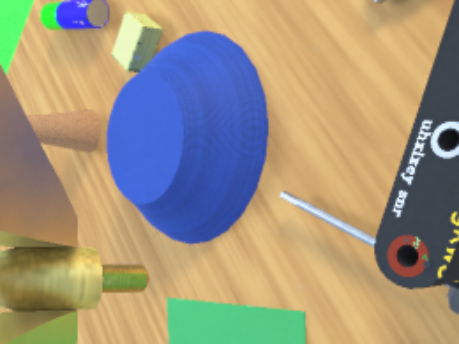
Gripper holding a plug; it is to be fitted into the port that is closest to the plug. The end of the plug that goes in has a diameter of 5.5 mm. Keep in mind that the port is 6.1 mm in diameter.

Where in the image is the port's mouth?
(407, 256)
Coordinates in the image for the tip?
(144, 278)
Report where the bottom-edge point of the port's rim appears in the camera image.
(408, 267)
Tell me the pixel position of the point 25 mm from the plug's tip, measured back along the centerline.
(19, 278)
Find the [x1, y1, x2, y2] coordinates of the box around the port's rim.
[396, 244, 418, 267]
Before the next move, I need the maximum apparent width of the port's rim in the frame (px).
23 px
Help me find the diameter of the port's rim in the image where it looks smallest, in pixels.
22 px
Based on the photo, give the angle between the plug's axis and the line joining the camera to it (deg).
65°
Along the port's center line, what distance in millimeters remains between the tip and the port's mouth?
87.8 mm
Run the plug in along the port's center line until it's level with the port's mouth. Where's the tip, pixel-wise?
(415, 249)
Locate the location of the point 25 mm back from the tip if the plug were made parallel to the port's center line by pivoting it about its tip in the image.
(28, 290)
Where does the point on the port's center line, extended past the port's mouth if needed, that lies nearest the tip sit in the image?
(138, 286)
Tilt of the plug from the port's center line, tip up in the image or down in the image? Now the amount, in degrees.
Down, 5°
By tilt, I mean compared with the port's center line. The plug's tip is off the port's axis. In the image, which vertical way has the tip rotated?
Down
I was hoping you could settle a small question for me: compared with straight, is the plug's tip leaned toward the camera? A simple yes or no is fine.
Yes
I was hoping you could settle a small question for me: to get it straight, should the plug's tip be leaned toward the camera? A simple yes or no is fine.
No
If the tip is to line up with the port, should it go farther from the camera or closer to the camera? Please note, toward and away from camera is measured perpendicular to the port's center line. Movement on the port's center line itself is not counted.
Farther
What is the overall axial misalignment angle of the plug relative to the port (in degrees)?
12°
